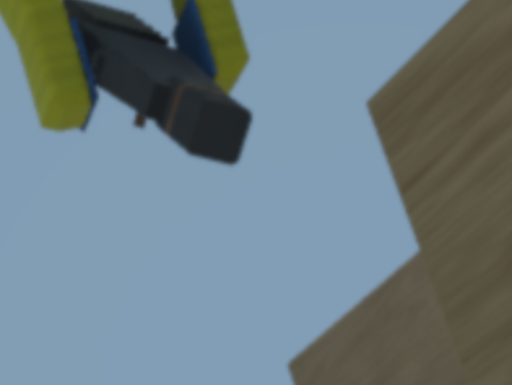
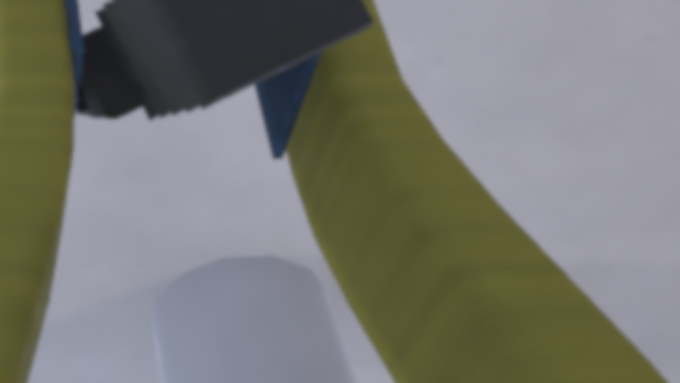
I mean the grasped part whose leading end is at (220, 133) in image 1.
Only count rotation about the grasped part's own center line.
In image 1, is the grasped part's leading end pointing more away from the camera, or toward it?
toward

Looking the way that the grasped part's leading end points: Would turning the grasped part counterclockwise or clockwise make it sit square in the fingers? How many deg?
26° clockwise

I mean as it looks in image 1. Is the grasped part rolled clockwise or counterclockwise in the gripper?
clockwise

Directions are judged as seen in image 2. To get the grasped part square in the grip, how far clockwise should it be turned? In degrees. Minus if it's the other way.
26
